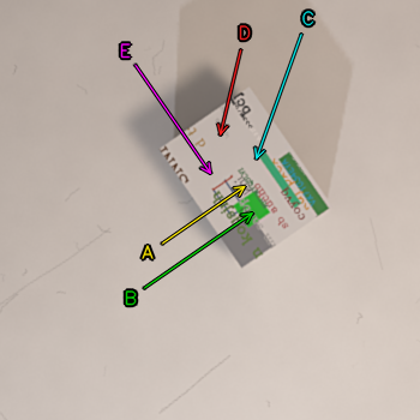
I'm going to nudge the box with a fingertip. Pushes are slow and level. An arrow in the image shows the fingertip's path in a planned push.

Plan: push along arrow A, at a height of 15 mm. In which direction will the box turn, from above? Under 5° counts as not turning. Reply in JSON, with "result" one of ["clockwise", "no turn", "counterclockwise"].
{"result": "no turn"}
